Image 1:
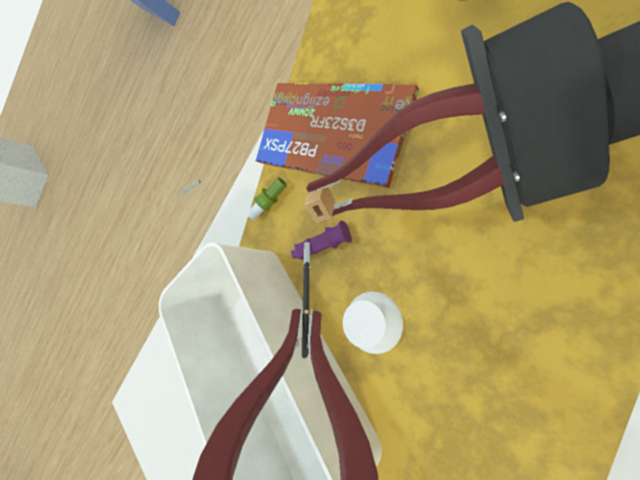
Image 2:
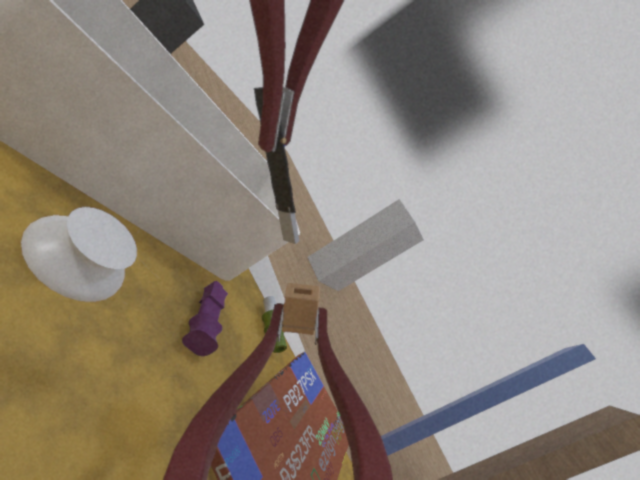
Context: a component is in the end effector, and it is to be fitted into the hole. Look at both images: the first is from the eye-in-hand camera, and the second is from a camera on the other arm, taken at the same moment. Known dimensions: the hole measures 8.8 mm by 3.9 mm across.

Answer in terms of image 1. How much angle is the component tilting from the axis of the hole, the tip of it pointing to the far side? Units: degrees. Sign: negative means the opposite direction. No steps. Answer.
-7.3
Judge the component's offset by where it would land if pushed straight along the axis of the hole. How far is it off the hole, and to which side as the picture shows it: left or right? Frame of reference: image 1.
1 mm to the left
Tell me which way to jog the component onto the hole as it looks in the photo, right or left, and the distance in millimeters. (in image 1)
Right, 1 millimeter
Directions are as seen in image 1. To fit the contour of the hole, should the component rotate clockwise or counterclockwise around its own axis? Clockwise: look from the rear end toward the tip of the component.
Counterclockwise
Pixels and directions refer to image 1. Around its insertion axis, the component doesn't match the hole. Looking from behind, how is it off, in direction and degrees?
Clockwise by 34.4°
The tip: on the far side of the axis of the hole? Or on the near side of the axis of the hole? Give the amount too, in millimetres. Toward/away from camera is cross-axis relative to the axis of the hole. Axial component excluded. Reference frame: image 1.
12 mm to the far side
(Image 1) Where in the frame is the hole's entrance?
[318, 211]
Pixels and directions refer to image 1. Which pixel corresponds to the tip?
[306, 246]
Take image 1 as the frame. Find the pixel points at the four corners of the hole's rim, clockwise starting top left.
[312, 207], [317, 205], [324, 215], [318, 217]
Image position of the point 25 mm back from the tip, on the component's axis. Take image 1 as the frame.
[306, 280]
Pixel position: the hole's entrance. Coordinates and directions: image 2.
[302, 291]
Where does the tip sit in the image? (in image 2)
[291, 241]
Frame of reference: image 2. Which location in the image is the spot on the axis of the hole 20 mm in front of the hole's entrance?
[306, 256]
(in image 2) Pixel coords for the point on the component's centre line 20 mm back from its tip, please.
[284, 203]
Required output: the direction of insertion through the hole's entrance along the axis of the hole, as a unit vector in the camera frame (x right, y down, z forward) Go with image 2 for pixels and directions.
[-0.11, 0.87, 0.48]
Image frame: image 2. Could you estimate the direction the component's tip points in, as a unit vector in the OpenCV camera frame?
[0.11, 0.84, 0.53]
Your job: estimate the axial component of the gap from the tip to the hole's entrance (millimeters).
22
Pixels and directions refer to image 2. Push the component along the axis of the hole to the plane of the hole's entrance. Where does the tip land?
[288, 278]
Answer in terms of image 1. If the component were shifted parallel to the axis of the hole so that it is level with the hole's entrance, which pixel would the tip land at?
[312, 225]
